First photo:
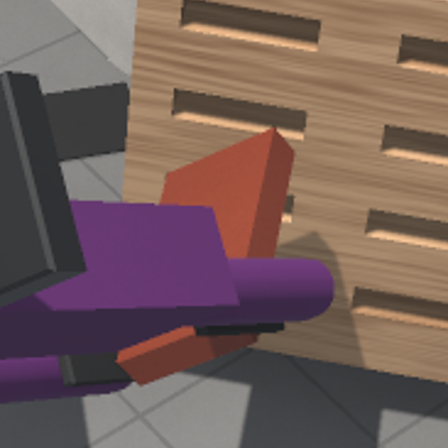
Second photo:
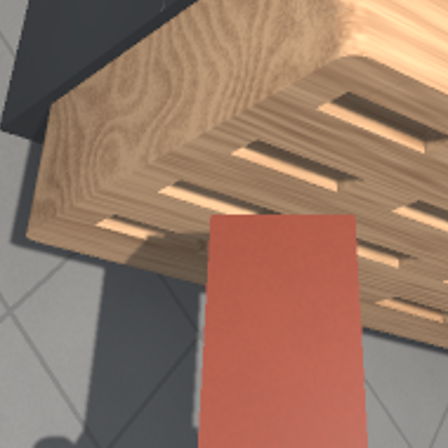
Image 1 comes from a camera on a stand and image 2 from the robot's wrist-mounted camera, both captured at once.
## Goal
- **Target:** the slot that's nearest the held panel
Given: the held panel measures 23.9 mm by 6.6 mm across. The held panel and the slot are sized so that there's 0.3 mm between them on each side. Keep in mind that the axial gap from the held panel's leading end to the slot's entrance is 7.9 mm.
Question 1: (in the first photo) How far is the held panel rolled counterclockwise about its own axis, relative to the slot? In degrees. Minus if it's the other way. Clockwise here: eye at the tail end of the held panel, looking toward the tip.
+40.9
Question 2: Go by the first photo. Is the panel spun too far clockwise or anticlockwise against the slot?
anticlockwise
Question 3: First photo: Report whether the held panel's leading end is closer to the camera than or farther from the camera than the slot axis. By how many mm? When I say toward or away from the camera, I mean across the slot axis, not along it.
Farther, 4.5 mm
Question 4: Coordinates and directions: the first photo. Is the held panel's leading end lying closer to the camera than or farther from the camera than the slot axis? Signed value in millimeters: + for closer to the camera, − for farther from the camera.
-4.5
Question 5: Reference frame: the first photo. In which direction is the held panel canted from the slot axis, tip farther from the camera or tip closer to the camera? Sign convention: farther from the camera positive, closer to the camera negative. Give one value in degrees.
0.0
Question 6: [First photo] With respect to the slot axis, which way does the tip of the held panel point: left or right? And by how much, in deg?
0.0°
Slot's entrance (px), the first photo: (239, 114)
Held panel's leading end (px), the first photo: (230, 161)
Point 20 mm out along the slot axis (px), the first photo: (221, 189)
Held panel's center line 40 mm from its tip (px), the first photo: (192, 326)
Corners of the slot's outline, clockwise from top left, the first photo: (174, 88), (307, 111), (303, 140), (171, 117)
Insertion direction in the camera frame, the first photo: [0.14, -0.61, 0.78]
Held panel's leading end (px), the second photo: (282, 221)
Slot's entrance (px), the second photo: (299, 167)
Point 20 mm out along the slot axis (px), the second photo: (301, 290)
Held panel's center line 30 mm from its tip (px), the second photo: (282, 428)
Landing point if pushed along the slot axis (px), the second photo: (282, 175)
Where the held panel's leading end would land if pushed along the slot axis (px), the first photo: (237, 132)
